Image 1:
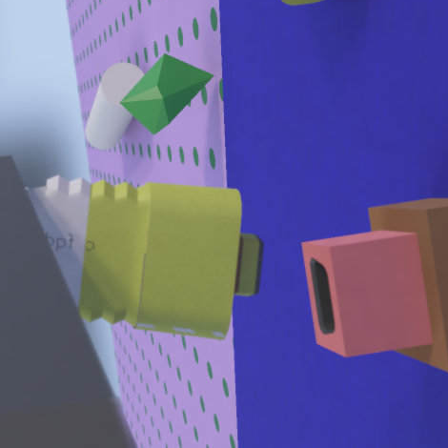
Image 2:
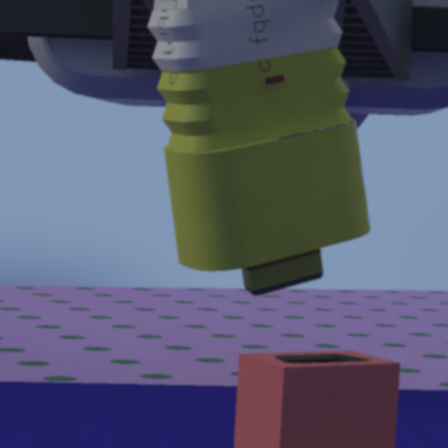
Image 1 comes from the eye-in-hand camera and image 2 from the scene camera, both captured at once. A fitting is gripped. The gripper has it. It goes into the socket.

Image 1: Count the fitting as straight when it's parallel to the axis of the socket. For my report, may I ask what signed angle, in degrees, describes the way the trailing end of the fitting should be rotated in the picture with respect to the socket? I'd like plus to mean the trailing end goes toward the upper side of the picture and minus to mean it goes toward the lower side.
-15°
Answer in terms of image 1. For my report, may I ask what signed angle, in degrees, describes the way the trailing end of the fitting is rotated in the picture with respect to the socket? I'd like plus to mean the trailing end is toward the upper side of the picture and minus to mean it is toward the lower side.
+15°
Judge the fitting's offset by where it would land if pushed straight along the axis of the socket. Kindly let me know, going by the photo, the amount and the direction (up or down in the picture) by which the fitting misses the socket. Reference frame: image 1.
Up, 7.8 mm
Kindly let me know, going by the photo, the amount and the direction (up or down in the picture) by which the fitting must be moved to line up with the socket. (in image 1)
Down, 7.8 mm
